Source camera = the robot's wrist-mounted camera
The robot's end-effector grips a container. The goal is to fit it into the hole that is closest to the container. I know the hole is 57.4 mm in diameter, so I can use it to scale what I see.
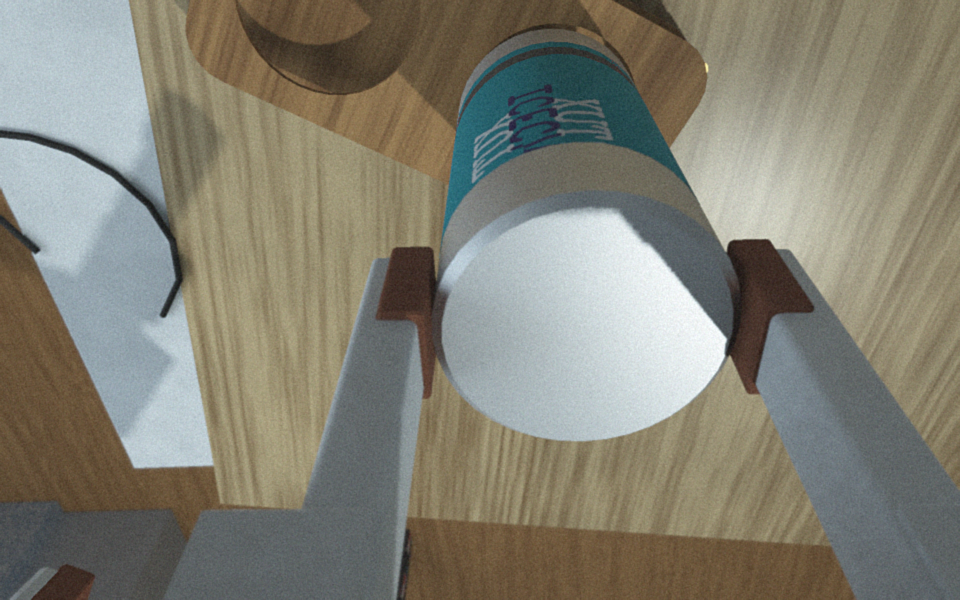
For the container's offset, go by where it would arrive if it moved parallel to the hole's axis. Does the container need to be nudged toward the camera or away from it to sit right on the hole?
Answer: Away from it
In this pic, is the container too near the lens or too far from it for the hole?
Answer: Too near
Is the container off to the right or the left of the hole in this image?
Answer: The left
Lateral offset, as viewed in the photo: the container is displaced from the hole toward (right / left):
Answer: Left
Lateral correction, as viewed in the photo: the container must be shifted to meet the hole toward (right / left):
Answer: Right
